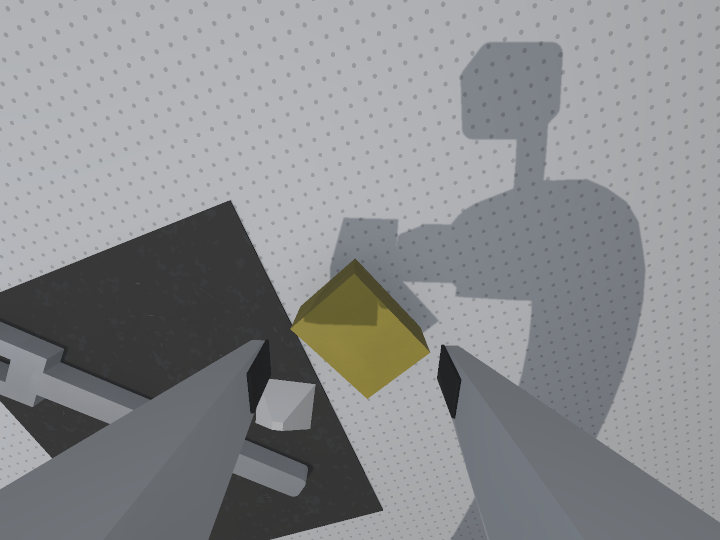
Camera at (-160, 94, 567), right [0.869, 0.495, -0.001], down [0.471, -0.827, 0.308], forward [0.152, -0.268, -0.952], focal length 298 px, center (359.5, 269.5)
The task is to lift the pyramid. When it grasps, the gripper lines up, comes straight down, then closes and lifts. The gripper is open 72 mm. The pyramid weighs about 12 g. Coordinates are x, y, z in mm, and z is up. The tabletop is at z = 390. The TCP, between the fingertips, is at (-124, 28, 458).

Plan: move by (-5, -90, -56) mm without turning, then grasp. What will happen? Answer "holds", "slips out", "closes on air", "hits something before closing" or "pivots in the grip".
slips out

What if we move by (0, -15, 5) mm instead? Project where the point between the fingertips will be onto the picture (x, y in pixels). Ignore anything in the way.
(337, 393)

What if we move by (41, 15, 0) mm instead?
(453, 373)
